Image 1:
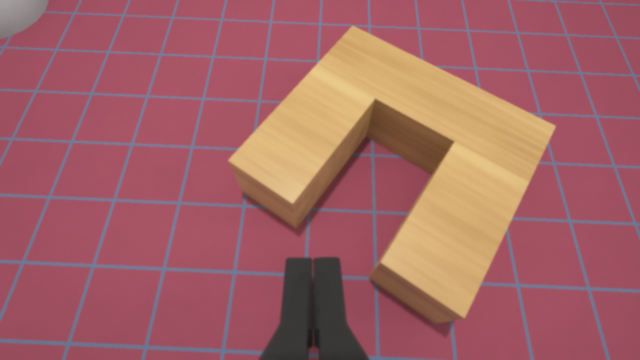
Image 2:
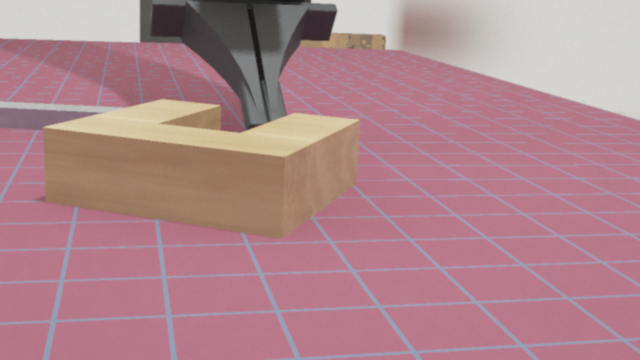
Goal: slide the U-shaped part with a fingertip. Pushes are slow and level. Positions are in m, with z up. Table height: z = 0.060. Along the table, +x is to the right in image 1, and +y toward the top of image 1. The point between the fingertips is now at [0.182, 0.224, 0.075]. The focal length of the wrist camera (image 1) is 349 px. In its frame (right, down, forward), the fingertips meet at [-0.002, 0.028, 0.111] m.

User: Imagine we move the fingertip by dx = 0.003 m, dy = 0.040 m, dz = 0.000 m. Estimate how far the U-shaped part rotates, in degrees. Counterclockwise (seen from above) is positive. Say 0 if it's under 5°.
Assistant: -14

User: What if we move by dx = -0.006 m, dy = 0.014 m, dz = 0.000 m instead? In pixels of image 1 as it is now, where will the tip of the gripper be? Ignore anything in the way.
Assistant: [294, 224]

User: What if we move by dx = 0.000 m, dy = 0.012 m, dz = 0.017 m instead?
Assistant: [313, 212]

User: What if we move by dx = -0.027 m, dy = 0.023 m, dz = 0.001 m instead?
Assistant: [235, 198]

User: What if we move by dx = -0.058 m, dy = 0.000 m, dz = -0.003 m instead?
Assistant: [133, 267]
